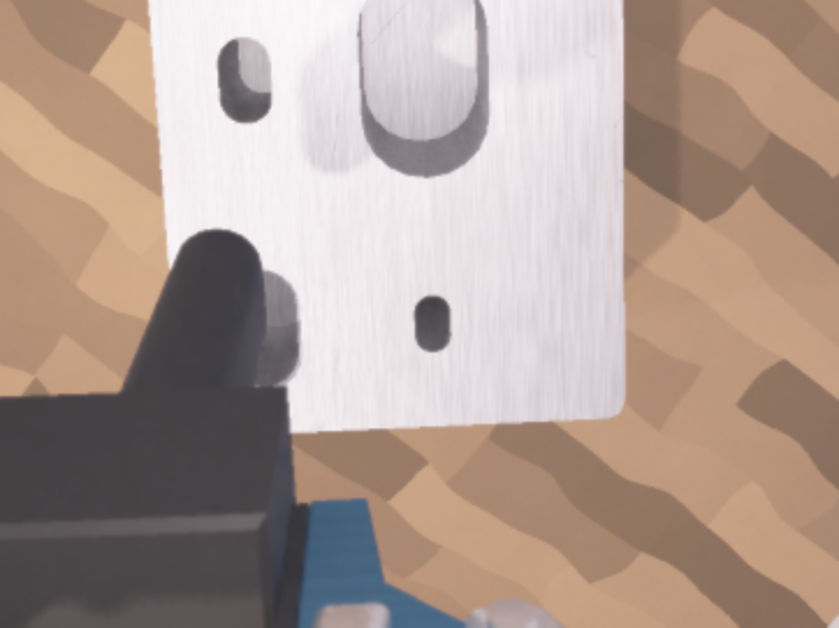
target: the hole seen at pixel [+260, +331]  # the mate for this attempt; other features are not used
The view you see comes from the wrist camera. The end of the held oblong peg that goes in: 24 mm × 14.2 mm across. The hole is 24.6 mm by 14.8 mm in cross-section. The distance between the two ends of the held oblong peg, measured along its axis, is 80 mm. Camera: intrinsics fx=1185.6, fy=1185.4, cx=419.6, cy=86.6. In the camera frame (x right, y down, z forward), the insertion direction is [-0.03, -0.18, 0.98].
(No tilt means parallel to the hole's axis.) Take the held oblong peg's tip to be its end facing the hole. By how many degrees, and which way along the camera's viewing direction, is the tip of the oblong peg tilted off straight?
7° toward the camera

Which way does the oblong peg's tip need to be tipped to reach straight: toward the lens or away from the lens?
Away from the lens, by 7°.

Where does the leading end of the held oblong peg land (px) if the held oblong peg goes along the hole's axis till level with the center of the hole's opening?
(250, 219)

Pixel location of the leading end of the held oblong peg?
(221, 296)

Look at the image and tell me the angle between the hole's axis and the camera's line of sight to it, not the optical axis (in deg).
23

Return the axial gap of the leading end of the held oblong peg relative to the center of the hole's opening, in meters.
0.043

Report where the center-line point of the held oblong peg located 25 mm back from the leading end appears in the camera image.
(196, 377)

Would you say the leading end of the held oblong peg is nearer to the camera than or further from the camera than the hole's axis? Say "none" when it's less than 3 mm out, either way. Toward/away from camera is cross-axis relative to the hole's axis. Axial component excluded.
Nearer

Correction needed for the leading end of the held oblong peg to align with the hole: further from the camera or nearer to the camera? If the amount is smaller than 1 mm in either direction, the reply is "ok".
Further

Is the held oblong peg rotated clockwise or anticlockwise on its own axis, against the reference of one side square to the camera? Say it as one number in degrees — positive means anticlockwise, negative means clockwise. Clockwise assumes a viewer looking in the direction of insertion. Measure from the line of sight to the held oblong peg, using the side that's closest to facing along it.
20

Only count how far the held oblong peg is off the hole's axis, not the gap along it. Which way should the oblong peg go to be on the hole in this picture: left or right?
right

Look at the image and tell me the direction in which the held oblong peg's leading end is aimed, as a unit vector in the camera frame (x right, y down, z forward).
[-0.02, -0.29, 0.96]

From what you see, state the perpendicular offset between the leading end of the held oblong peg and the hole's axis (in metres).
0.023
